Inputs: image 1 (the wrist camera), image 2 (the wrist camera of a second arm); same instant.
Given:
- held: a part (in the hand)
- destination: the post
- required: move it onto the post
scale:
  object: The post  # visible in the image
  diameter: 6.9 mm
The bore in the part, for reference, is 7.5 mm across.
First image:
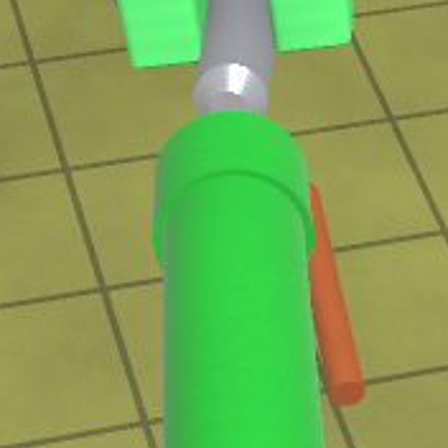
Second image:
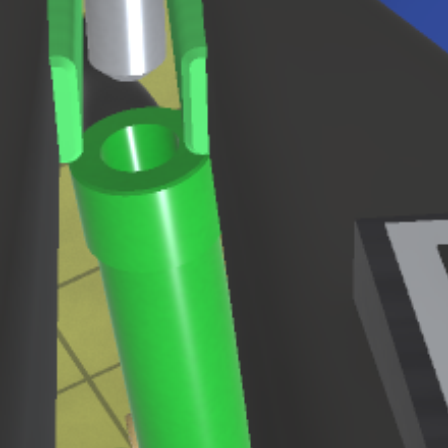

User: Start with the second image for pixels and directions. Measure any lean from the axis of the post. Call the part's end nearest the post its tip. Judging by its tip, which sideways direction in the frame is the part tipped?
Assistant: Left

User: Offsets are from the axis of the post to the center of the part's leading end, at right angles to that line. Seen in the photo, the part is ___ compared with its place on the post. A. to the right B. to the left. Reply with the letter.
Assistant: A

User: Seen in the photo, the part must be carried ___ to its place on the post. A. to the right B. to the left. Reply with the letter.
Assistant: B

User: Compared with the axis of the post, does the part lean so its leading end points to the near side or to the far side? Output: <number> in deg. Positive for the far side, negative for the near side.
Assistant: +1

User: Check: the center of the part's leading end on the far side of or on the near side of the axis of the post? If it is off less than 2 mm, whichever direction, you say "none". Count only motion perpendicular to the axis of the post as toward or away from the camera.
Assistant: none
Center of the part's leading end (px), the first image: [230, 180]
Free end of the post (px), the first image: [229, 109]
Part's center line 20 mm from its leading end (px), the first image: [237, 321]
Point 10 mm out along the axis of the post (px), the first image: [220, 174]
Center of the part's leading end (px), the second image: [139, 147]
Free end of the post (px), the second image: [128, 70]
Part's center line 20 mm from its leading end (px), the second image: [170, 309]
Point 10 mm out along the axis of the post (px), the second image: [133, 161]
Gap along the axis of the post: 9.3 mm
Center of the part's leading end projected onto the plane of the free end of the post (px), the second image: [134, 63]
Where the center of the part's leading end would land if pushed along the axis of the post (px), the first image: [238, 120]
